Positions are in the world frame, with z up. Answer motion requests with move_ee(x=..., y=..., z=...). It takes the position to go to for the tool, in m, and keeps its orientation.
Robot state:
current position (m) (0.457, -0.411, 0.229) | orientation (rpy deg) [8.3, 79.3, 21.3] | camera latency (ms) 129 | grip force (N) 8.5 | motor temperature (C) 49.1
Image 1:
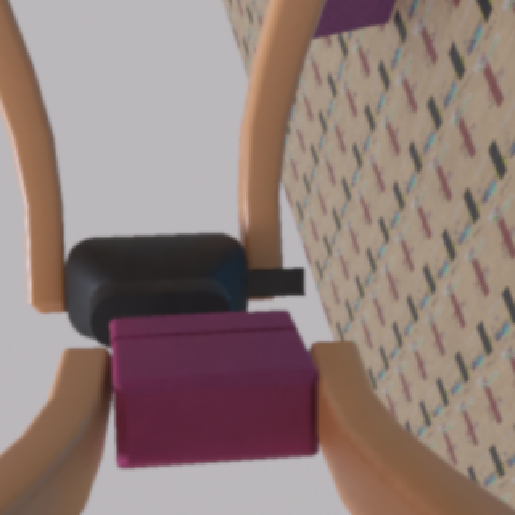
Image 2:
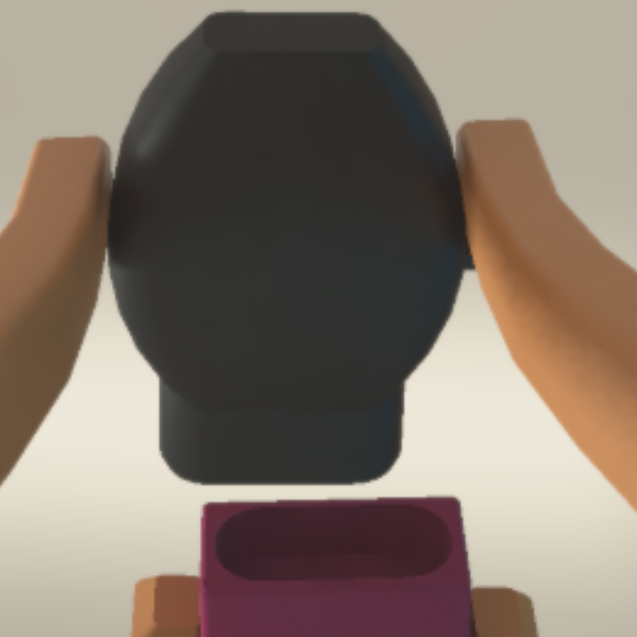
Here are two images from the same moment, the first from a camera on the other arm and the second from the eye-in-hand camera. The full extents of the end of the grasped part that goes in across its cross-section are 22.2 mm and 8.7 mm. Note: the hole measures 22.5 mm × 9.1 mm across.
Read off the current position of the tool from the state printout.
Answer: (0.457, -0.411, 0.229)
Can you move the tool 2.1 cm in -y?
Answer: move_ee(x=0.457, y=-0.432, z=0.229)
